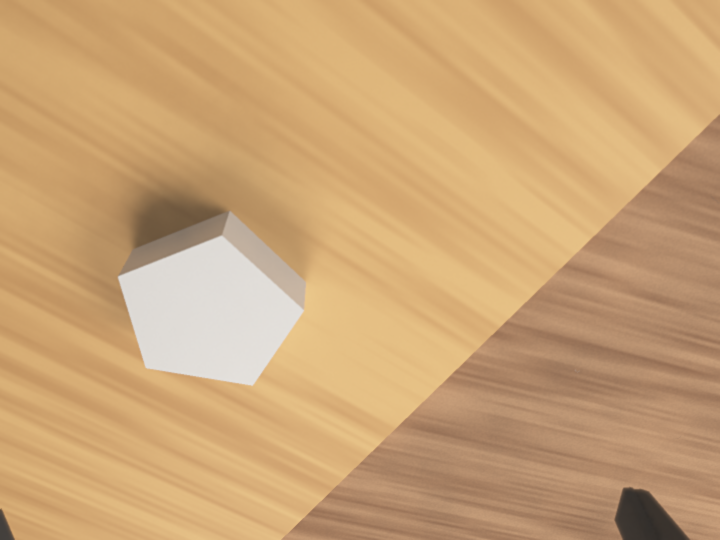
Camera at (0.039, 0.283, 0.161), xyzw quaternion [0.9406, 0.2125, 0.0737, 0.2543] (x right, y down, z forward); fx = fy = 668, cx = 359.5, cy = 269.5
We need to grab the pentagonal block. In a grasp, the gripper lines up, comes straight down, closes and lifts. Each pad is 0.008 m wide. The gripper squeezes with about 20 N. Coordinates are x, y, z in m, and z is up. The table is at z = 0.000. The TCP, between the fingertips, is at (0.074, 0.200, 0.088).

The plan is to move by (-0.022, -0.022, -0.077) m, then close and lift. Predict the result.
It's held firmly, and lifts cleanly.

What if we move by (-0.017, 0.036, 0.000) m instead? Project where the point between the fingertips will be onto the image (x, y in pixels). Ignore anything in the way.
(309, 311)

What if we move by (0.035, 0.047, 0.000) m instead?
(669, 376)

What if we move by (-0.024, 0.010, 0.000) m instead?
(191, 428)
